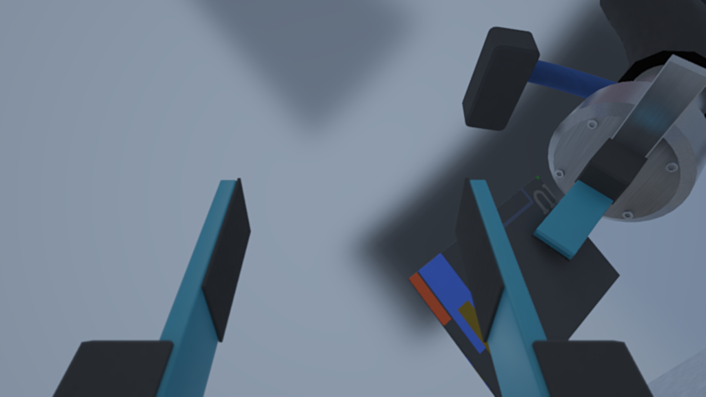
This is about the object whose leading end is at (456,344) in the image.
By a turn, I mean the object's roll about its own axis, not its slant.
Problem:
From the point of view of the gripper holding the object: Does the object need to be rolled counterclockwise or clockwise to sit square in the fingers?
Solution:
Clockwise

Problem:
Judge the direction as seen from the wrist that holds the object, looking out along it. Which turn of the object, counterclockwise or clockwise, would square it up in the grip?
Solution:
Clockwise
